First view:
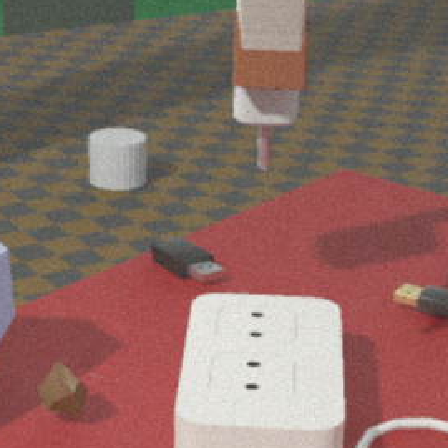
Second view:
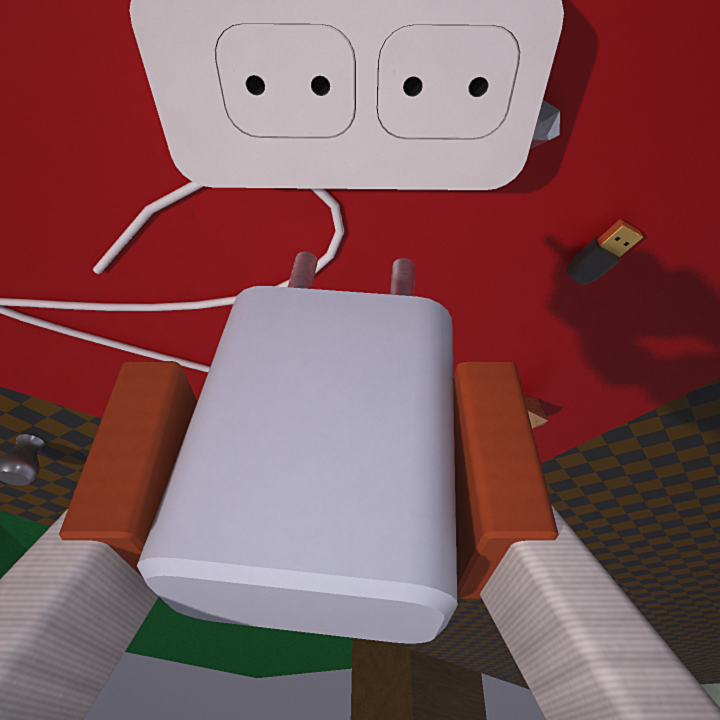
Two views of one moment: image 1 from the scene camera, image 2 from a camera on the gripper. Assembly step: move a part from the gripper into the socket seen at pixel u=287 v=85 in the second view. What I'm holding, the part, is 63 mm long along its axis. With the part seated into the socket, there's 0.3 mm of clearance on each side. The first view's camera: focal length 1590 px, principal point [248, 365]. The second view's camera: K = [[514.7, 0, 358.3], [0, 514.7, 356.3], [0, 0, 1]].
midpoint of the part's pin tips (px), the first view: [264, 156]
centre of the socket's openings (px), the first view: [252, 375]
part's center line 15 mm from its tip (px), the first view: [265, 118]
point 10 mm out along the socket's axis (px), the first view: [253, 351]
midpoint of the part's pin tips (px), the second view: [355, 262]
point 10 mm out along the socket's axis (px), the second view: [284, 101]
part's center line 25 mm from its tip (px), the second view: [339, 360]
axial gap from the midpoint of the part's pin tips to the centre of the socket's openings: 0.0778 m
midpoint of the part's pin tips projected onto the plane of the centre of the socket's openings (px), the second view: [361, 87]
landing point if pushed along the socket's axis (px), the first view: [255, 350]

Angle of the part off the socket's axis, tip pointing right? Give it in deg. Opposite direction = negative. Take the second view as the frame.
+5

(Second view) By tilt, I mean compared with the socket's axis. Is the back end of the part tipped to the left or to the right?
left

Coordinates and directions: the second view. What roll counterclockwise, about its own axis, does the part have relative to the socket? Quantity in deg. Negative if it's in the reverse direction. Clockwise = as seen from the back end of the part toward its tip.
0

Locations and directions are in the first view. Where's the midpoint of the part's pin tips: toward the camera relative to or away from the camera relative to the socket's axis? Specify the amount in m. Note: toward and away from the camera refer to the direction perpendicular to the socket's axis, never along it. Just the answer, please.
0.0213 m away
